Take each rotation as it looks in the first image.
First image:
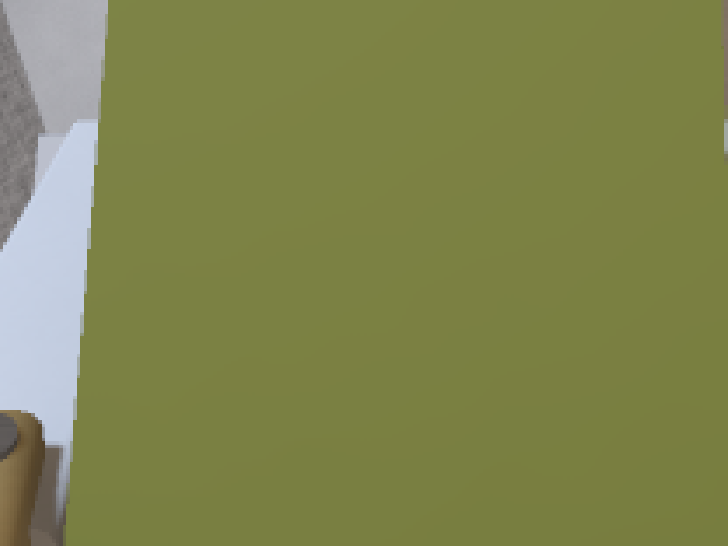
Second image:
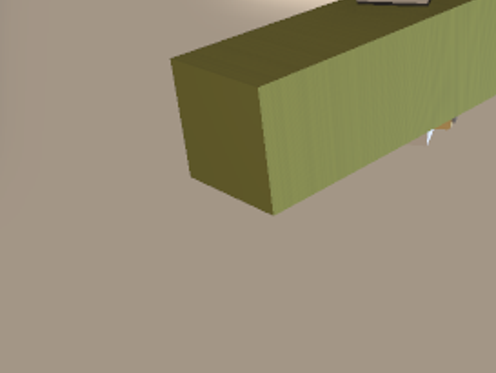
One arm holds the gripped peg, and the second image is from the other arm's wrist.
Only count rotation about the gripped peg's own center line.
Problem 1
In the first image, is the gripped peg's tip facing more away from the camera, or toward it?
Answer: Away
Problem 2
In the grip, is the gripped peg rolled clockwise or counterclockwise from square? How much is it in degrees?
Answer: 2 degrees clockwise
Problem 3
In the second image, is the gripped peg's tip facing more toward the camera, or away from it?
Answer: Toward
